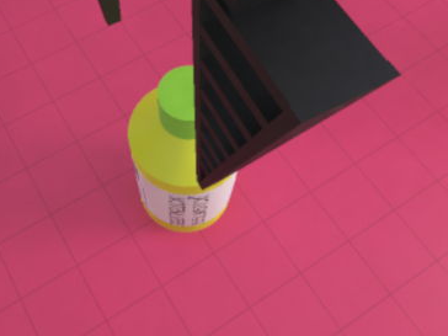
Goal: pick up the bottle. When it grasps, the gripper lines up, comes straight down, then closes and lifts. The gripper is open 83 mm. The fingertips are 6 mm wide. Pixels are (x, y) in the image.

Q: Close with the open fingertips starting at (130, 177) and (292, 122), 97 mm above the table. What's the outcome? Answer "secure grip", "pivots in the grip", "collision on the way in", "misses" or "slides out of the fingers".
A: slides out of the fingers
